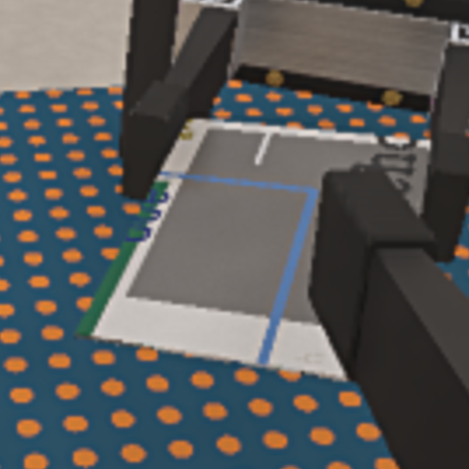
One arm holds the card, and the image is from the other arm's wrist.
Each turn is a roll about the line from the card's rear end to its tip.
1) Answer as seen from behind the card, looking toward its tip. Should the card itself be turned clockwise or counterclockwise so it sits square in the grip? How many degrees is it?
counterclockwise, 6°
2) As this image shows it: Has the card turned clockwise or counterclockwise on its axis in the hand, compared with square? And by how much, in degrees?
counterclockwise, 6°
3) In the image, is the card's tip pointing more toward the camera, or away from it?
toward
